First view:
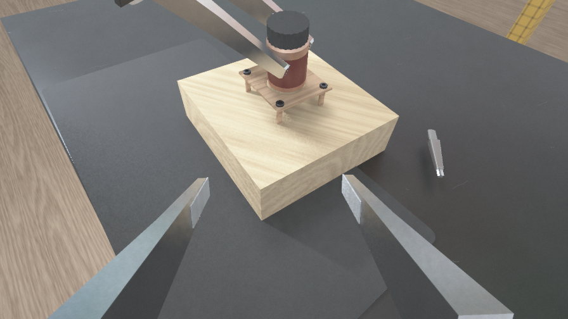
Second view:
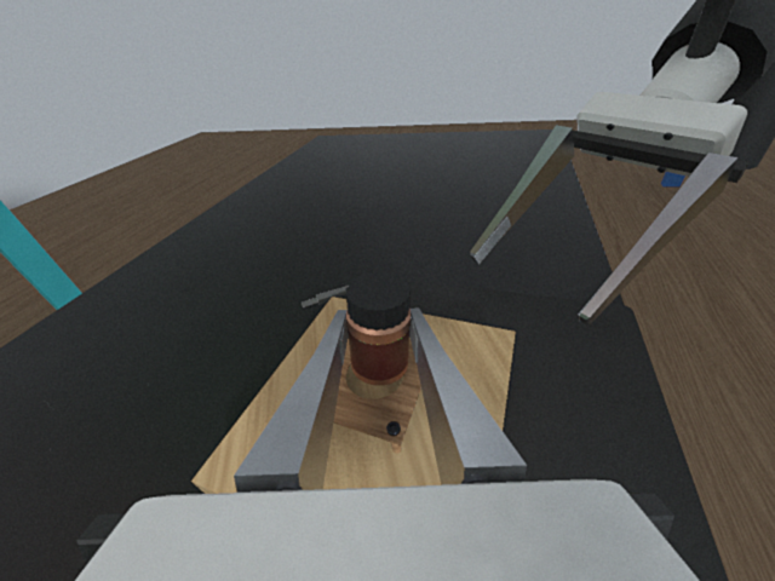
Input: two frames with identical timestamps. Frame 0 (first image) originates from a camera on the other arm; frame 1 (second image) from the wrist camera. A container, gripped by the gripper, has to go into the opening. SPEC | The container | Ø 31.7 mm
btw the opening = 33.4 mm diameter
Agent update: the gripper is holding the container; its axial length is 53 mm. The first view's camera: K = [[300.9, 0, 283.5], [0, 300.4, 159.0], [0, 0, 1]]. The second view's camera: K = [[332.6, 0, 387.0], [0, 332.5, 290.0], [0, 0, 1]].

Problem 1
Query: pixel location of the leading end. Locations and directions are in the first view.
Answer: (286, 81)

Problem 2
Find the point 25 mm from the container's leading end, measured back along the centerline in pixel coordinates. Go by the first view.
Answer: (287, 55)

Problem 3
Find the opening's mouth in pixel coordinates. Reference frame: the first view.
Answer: (286, 81)

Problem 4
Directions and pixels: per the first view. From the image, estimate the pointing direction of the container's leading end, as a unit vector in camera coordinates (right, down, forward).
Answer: [-0.01, 0.57, 0.82]

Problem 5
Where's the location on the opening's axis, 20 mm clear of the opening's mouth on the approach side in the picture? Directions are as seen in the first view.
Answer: (287, 60)

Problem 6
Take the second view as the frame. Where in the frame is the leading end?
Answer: (379, 364)

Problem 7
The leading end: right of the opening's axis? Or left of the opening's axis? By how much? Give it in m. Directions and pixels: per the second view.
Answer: 0.0034 m right

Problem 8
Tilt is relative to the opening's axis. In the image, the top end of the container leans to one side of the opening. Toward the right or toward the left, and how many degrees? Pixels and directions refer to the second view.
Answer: Toward the right, 5.8°

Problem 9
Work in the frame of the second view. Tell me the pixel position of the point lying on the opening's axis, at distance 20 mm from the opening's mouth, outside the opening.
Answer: (370, 348)

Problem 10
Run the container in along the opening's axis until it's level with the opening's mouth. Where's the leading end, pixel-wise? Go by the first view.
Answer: (286, 84)

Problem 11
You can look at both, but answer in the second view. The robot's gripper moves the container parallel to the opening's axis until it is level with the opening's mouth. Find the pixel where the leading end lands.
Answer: (380, 367)

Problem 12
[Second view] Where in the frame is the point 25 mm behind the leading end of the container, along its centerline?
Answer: (379, 332)

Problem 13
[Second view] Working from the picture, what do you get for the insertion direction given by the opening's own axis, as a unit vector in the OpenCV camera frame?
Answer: [0.10, 0.77, 0.63]

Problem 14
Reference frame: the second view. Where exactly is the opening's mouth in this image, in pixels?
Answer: (374, 371)

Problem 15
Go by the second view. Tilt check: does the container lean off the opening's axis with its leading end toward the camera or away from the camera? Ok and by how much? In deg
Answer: 0.9° toward

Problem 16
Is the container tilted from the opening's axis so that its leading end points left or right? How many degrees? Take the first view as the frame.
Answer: 1.3° right
